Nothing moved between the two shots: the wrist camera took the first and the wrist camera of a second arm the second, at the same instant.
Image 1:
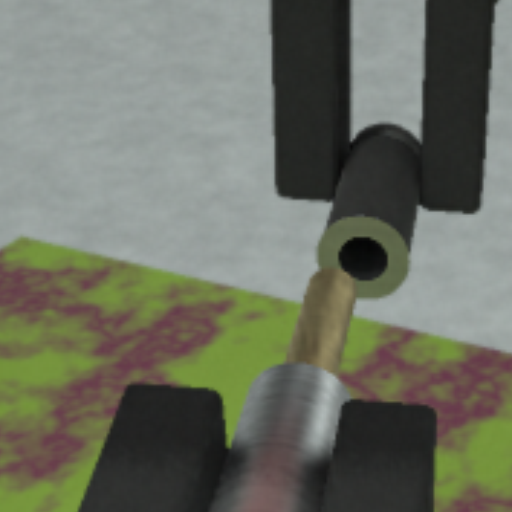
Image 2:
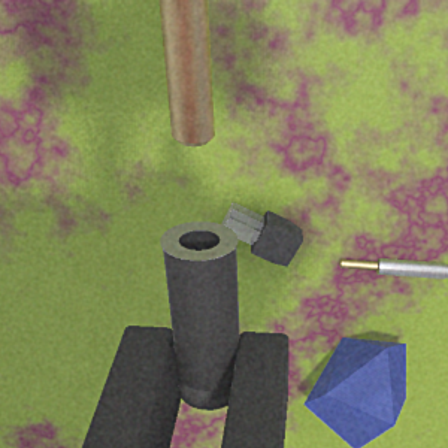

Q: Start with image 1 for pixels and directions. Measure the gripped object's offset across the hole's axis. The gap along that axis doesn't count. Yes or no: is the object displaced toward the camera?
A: Yes

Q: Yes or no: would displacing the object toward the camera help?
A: No

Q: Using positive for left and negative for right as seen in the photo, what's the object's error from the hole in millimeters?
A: +2 mm

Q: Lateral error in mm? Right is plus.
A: -2 mm

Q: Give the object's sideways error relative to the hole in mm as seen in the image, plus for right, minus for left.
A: -2 mm
